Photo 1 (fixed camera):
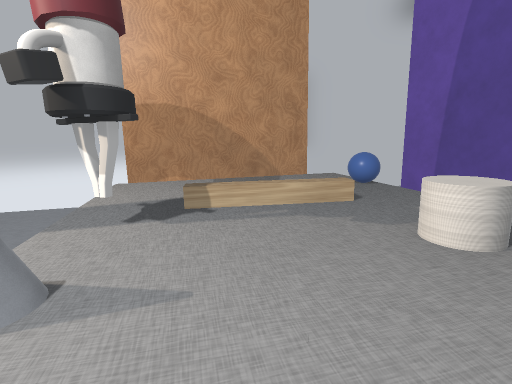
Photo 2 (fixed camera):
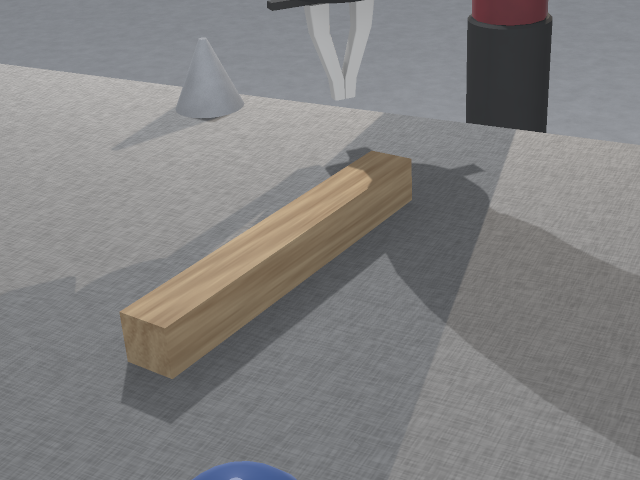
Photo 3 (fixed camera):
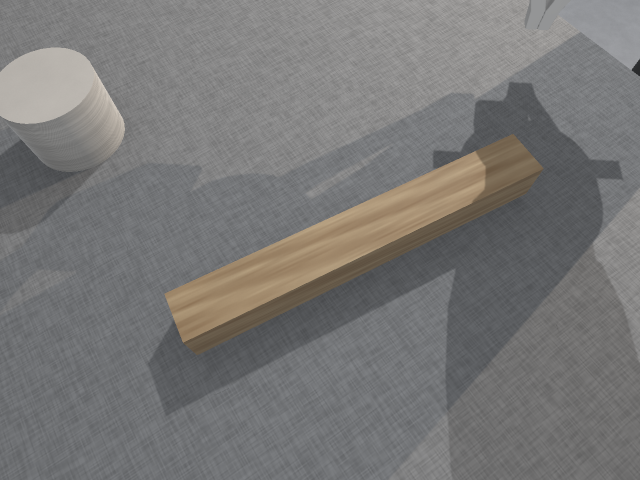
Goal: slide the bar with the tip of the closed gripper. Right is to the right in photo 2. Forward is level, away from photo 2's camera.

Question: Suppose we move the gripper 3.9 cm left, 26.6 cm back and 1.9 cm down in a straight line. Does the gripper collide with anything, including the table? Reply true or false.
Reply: true
